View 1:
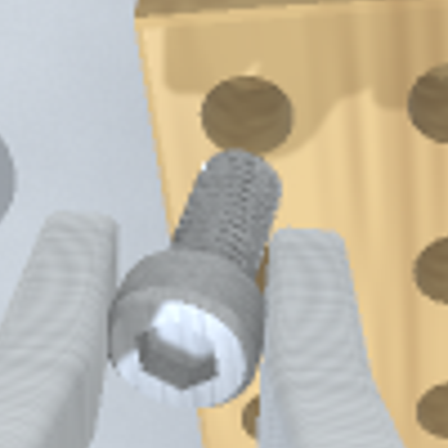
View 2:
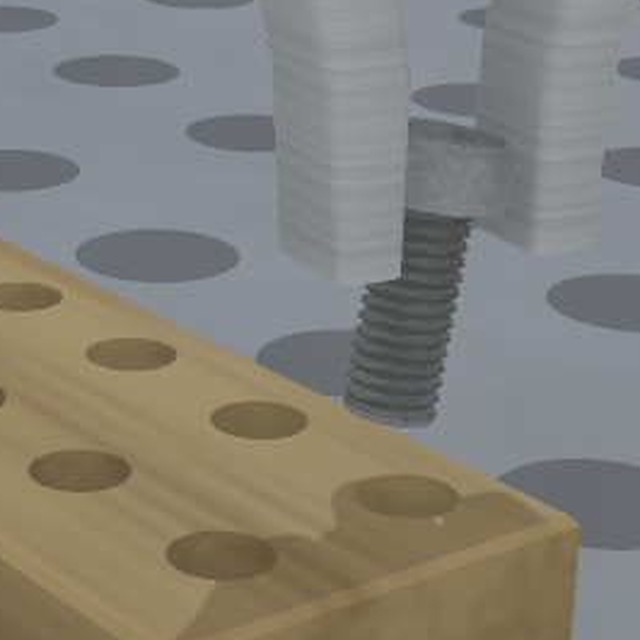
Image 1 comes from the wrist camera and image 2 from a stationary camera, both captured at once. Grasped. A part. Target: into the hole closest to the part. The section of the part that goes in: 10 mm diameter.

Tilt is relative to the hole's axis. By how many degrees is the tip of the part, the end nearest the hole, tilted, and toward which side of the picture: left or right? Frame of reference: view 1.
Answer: 10° to the right

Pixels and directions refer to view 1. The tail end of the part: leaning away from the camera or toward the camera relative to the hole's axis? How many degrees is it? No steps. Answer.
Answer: Away, 1 deg

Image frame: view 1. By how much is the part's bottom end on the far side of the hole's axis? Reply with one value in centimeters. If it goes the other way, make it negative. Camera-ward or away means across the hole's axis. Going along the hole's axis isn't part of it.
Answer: 0.46
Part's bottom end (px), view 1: (240, 184)
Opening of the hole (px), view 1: (247, 117)
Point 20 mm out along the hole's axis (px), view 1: (241, 216)
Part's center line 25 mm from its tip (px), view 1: (188, 324)
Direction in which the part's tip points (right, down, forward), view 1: [0.28, -0.62, 0.73]
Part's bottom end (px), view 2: (388, 412)
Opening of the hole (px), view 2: (406, 495)
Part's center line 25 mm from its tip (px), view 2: (432, 177)
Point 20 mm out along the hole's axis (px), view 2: (416, 312)
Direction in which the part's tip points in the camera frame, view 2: [-0.16, 0.97, 0.21]
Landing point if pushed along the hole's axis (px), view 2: (384, 478)
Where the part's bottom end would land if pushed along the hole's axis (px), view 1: (242, 150)

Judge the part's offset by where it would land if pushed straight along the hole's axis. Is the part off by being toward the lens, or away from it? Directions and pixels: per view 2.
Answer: Away from the lens, 3.9 mm.

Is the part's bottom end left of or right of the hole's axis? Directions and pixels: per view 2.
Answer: Left

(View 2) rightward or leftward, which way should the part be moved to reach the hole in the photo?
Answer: rightward
